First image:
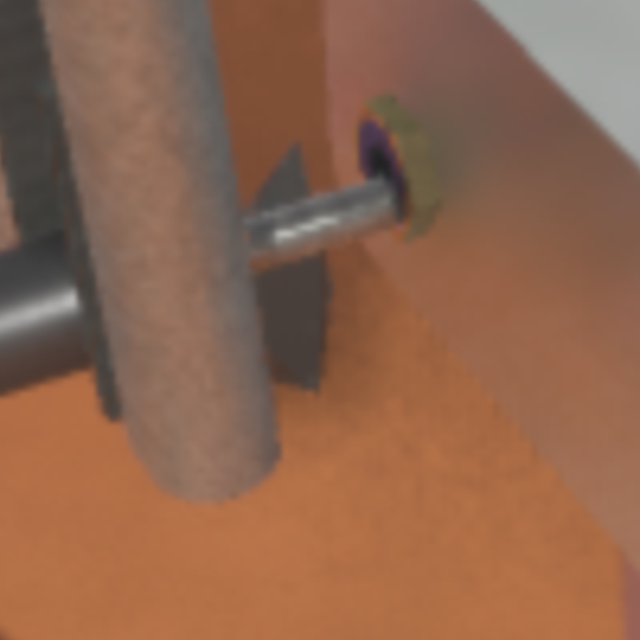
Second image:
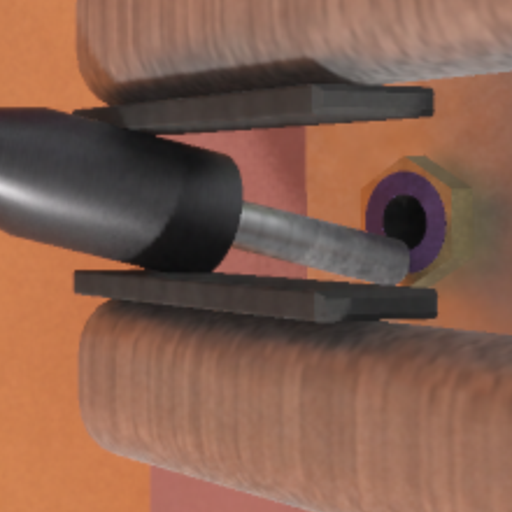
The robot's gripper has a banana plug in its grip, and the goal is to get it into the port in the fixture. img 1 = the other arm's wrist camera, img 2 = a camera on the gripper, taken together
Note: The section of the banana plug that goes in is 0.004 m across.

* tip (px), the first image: (396,199)
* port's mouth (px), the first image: (382,172)
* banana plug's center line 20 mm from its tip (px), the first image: (140,279)
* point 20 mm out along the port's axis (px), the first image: (138,250)
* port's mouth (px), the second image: (404,222)
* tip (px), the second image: (399,264)
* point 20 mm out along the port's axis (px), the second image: (209,222)
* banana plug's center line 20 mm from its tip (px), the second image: (183,210)
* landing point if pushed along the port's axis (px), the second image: (404,264)
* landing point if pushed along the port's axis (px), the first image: (403,196)
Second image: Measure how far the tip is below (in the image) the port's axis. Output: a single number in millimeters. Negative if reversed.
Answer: 3.5
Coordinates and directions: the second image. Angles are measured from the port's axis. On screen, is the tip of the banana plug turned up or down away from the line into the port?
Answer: down
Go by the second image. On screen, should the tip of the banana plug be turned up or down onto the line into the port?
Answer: up
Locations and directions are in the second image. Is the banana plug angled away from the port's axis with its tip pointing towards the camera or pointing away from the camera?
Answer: towards
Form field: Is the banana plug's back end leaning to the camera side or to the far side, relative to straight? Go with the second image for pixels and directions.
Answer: The back end leans 9.3° to the far side.
